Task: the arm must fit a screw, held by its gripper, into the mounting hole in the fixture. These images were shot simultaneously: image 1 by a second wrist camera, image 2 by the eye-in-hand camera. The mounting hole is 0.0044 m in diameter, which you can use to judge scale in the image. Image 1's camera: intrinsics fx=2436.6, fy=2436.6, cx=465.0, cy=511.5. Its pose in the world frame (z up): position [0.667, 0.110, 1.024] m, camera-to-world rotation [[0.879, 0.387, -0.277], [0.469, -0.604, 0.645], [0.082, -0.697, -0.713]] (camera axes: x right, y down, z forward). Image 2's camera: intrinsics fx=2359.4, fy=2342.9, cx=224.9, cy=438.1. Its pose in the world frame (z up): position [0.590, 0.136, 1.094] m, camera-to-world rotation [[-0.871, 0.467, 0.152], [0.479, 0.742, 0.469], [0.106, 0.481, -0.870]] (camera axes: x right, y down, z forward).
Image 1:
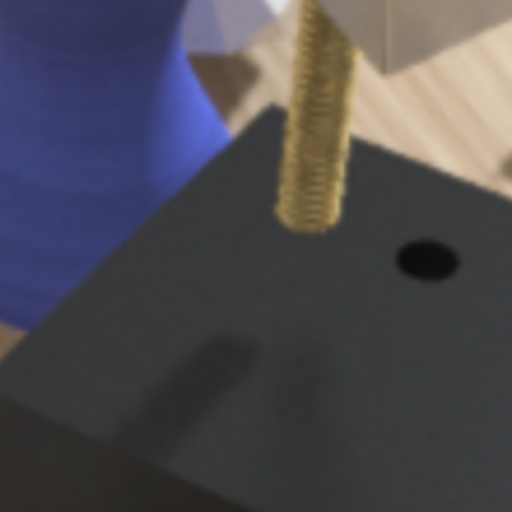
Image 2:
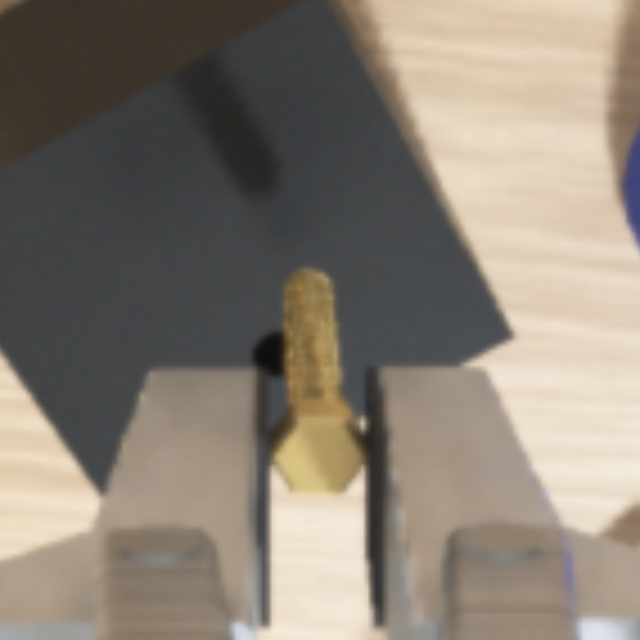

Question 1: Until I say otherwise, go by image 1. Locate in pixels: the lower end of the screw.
[307, 214]
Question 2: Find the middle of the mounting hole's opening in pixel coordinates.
[427, 260]
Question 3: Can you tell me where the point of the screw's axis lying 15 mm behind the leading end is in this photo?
[330, 33]
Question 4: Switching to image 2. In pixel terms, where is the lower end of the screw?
[307, 291]
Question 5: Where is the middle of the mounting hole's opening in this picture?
[278, 354]
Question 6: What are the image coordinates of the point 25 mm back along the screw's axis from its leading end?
[318, 441]
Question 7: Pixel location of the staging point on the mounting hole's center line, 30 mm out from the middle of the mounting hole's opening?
[330, 538]
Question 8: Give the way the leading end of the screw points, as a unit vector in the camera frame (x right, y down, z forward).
[0.00, -0.48, 0.88]
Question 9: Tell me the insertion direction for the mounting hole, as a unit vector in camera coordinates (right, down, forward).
[-0.11, -0.48, 0.87]
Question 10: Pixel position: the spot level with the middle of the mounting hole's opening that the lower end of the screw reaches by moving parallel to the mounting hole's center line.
[297, 259]
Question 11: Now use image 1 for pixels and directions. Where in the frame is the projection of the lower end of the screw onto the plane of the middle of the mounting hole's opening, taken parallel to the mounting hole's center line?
[304, 287]
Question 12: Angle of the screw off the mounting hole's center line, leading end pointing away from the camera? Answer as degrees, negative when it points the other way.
+5
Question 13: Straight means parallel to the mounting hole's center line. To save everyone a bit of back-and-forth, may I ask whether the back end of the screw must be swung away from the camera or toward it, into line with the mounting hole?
Away
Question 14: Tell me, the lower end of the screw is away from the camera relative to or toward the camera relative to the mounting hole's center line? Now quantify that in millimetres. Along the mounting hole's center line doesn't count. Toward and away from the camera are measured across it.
Toward, 4 mm
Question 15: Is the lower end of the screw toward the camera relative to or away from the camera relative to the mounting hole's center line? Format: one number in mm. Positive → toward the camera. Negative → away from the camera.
+4
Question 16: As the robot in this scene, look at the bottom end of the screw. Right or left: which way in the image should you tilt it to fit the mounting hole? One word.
right
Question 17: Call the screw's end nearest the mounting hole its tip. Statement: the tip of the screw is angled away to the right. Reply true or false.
false
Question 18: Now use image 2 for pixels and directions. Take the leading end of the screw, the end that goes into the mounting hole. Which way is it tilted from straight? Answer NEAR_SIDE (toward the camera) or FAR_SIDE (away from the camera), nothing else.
FAR_SIDE
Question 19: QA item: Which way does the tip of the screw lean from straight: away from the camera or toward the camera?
The tip leans 2° away from the camera.
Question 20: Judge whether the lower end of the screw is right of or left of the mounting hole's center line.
Right
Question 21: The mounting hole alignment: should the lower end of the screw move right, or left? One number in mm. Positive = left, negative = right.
+4
